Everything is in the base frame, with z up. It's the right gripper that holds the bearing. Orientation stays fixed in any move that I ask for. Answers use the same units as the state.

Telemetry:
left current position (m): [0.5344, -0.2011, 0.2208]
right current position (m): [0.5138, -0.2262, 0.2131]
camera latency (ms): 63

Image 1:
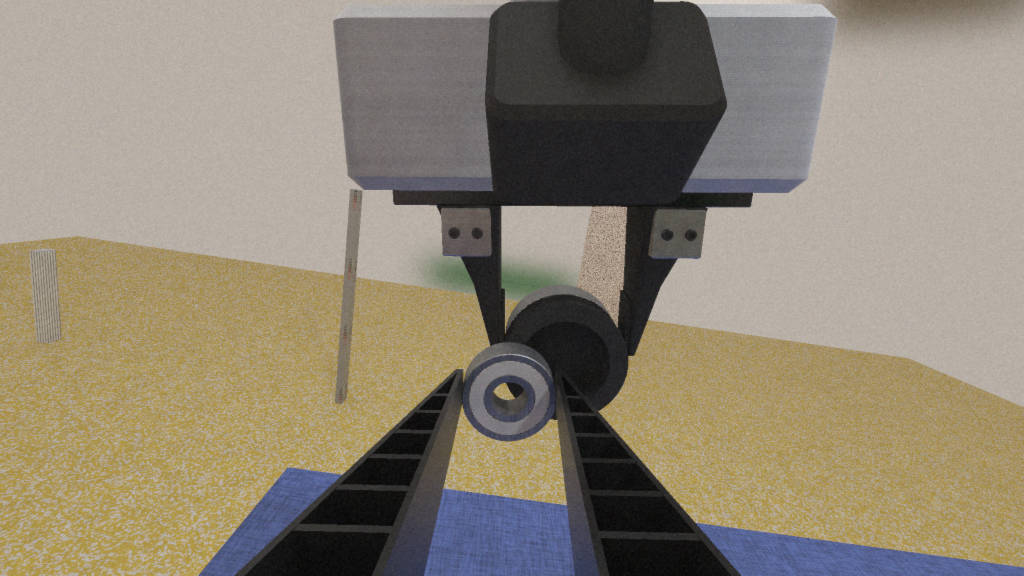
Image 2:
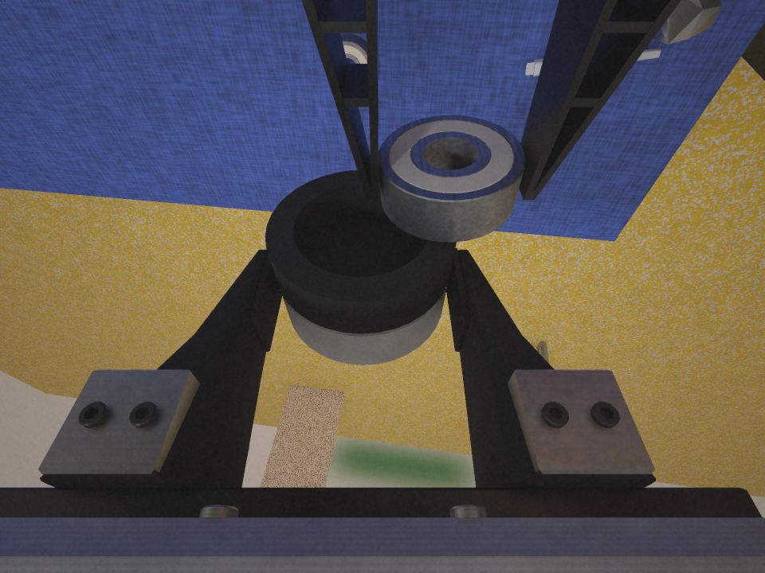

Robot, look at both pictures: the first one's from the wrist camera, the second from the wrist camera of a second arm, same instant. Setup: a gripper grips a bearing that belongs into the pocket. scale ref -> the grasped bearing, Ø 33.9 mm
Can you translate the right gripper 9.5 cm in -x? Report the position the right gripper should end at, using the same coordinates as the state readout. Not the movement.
[0.4188, -0.2262, 0.2131]
